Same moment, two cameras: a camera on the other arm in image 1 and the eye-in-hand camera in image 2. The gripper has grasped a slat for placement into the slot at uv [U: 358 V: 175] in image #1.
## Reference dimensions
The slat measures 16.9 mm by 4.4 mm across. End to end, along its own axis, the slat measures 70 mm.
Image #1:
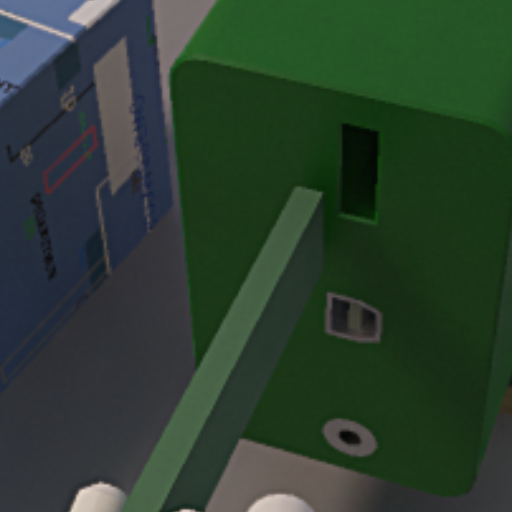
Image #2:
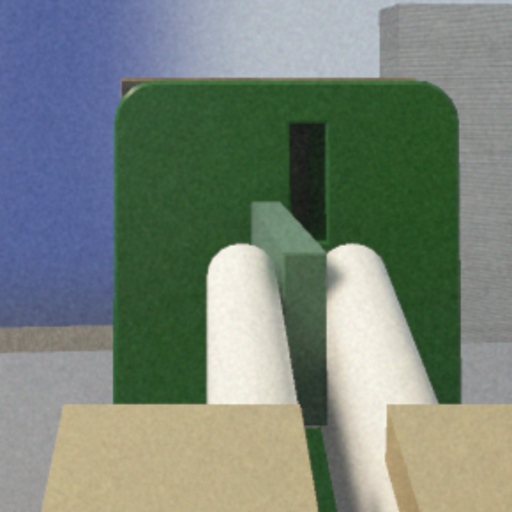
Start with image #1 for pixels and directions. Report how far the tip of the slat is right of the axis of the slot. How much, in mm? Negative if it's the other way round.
-2.9

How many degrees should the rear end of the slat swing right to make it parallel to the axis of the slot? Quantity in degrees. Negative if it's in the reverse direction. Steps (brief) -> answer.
Tip at (310, 228)
50 mm back along its center line: (181, 478)
If it were straight, that would be at (181, 478)
The difference has a component of 0.0 px right
At about 7.59 px/mm, that's 0.0 / 7.59 = 0.0 mm
Its rear end leans asin(0.0 / 50) = 0° that way
=> 0

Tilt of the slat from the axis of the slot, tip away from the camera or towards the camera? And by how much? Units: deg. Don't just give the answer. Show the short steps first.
If it were straight, the slat would be seen about 48° from end-on
It's seen about 48° from end-on
Its rear end leans 48 - 48 = 0°
=> 0°

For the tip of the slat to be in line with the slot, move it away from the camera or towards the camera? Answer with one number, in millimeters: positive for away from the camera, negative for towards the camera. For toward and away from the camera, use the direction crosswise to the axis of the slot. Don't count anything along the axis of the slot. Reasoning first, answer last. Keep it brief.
Tip at (310, 228), slot at (358, 175)
Gap along the axis ≈ 2.3 mm
Pushed straight in, it lands at (315, 218)
Its miss has a component of 57.9 px away from the camera
Scale that way ≈ 4.52 px/mm
Offset = 57.9 / 4.52 = 12.8 mm
=> -12.8
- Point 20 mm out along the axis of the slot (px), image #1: (313, 266)
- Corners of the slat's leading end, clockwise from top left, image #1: (296, 185), (323, 191), (323, 269), (297, 262)
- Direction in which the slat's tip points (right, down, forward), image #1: [0.34, -0.69, 0.64]
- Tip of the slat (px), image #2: (265, 257)
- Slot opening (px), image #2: (308, 182)
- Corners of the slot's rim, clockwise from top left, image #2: (289, 123), (326, 123), (326, 241), (290, 241)
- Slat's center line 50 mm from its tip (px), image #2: (290, 308)
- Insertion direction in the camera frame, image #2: [0.00, 0.04, 1.00]
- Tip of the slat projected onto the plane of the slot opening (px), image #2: (264, 255)

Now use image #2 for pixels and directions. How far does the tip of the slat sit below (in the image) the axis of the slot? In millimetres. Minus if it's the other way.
+11.2

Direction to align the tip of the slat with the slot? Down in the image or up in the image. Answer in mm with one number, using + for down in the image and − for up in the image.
-11.2
